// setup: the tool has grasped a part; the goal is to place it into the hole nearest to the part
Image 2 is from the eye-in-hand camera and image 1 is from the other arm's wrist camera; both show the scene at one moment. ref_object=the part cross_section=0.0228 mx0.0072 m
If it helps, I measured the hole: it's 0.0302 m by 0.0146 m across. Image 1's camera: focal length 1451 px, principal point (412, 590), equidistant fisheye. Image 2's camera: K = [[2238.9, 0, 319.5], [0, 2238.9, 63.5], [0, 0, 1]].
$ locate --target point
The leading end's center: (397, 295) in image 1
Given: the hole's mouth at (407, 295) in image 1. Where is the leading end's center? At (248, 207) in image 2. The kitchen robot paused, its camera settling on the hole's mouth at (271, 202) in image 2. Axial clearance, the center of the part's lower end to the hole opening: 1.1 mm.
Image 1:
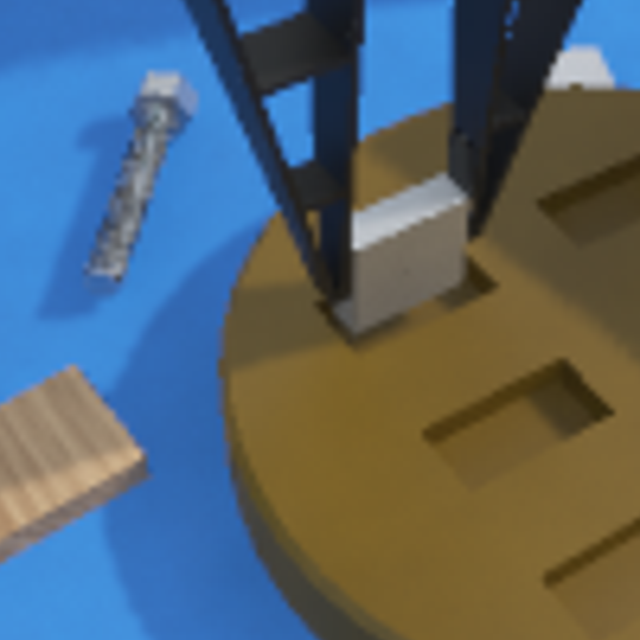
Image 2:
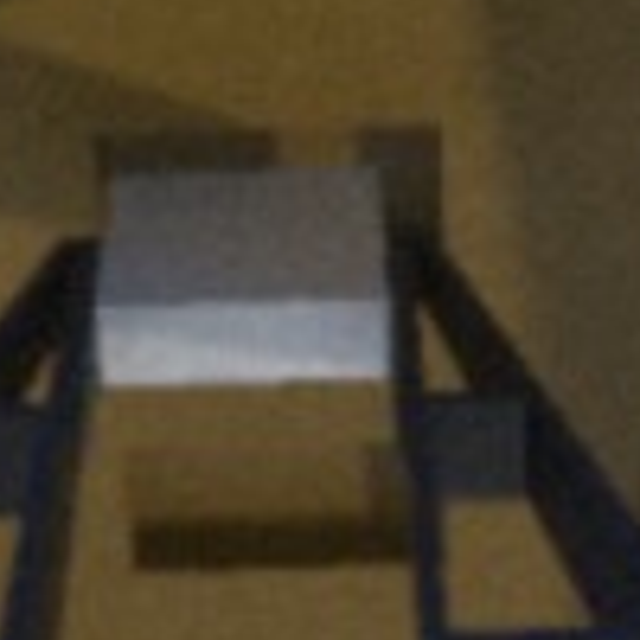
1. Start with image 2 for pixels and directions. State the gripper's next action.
It's lined up and straight, so push it straight in.
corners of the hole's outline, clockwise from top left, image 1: (313, 304), (452, 238), (499, 288), (357, 357)
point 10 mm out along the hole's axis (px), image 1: (409, 257)
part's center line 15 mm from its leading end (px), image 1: (400, 237)
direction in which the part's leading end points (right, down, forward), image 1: [-0.04, 0.50, 0.87]
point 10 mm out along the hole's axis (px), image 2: (270, 261)
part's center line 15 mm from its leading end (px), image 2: (244, 299)
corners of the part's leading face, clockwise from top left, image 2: (115, 176), (377, 167), (379, 238), (121, 247)
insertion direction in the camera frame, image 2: [-0.01, -0.44, 0.90]
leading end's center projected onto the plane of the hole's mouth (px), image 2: (248, 201)
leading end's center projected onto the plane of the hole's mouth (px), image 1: (397, 299)
